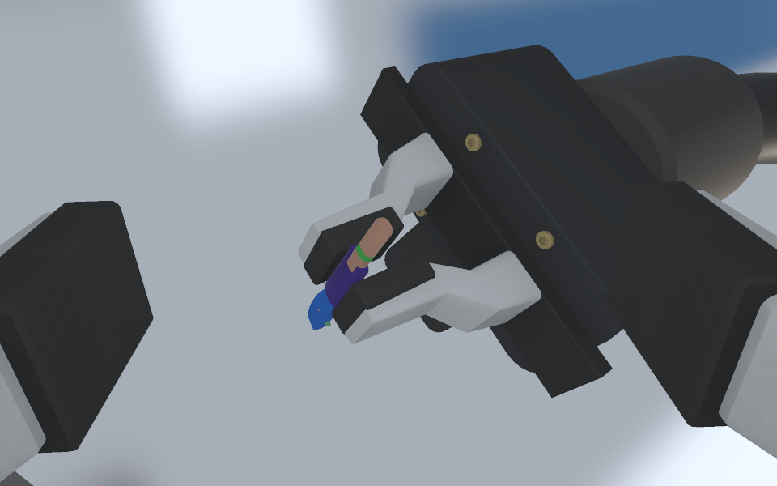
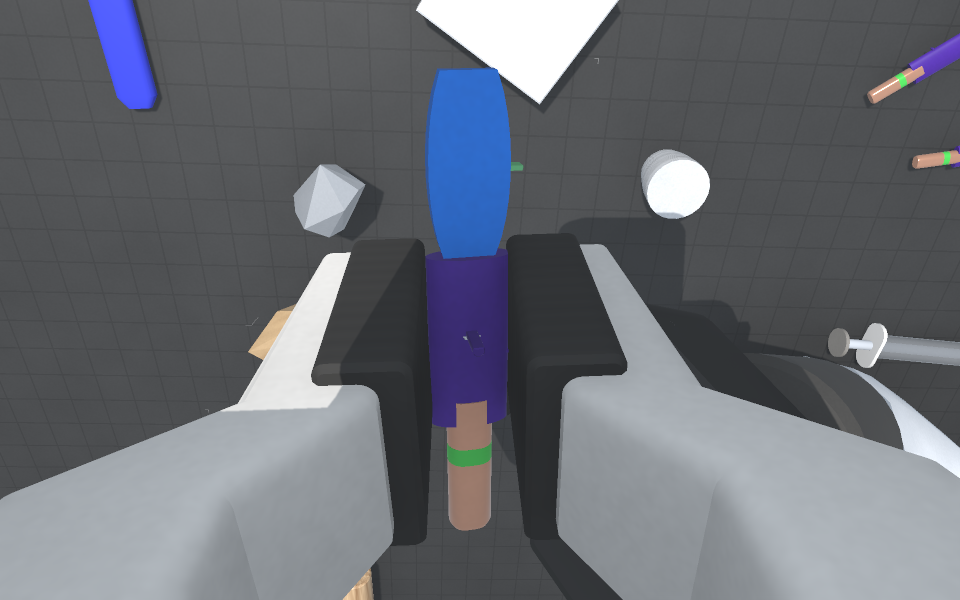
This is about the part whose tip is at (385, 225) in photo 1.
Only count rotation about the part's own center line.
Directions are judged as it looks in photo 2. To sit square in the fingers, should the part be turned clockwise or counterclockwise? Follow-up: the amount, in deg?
Clockwise, 10°
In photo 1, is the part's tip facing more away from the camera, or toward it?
Toward
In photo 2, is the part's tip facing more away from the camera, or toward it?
Away
